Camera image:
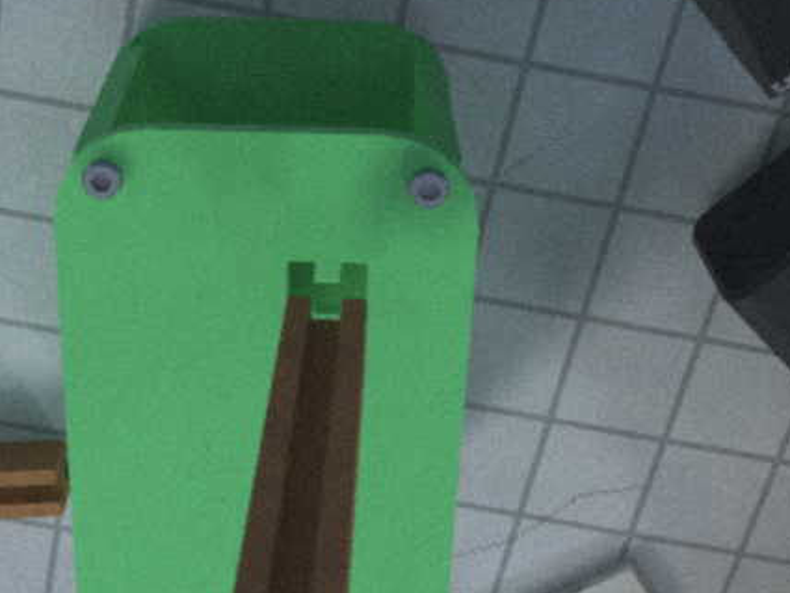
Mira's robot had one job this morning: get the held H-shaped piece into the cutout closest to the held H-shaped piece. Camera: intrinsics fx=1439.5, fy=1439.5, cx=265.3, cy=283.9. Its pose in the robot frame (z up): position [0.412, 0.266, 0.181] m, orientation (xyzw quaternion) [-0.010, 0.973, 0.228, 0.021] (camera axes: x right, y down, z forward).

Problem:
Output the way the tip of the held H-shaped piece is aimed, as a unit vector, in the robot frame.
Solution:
[-0.05, 0.00, -1.00]

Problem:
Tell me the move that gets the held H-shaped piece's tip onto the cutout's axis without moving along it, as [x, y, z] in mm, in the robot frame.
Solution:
[0.0, 0.0, 0.0]

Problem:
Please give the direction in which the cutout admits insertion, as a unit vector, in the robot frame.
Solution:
[0.00, 0.00, -1.00]

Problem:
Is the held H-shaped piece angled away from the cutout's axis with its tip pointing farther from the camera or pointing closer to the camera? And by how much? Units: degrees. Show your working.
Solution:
Tip at [326, 332]
30 mm back along its center line: [305, 500]
If it were straight, that would be at [324, 500]
The difference has a component of 1.1 px farther from the camera
At about 9.81 px/mm, that's 1.1 / 9.81 = 0.1 mm
Its tail end leans asin(0.1 / 30) = 0° that way
Answer: 0°

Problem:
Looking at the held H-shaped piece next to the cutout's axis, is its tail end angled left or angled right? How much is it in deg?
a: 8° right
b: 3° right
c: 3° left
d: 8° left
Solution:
c

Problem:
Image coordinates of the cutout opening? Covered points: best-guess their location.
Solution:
[327, 298]

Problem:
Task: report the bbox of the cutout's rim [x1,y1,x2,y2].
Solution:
[287, 261, 367, 333]

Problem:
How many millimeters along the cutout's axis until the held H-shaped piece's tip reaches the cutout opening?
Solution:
7.9 mm

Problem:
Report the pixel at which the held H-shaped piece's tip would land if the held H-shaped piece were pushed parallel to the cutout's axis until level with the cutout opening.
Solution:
[327, 298]
